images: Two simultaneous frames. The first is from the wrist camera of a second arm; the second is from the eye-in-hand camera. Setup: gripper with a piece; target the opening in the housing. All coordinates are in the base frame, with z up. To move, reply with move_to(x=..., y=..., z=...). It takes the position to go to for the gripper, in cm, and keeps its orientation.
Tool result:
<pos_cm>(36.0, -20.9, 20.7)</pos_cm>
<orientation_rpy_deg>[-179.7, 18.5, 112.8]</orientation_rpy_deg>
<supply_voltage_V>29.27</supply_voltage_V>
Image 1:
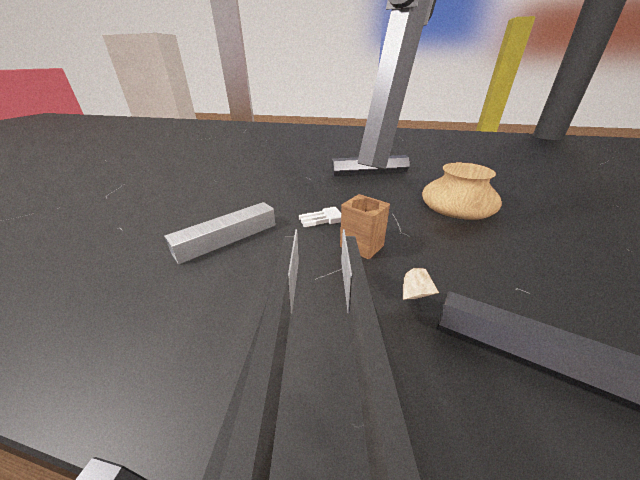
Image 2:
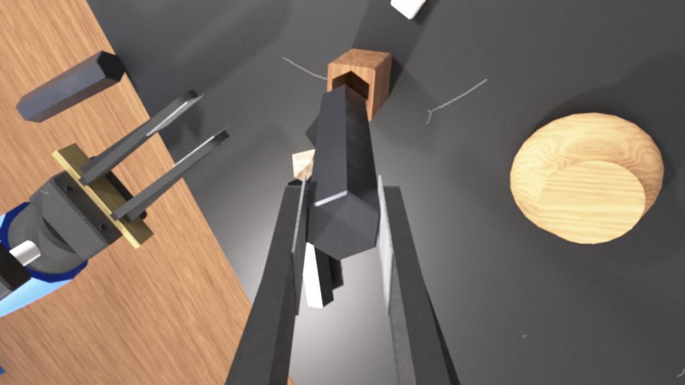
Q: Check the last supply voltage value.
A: 29.27 V
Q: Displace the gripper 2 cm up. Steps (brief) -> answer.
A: Now at (36.0, -20.9, 20.7)
Move by (0.0, 0.0, 2.0)
x: 36.0 + 0.0 = 36.0
y: -20.9 + 0.0 = -20.9
z: 20.7 + 2.0 = 22.7
So: move_to(x=36.0, y=-20.9, z=22.7)
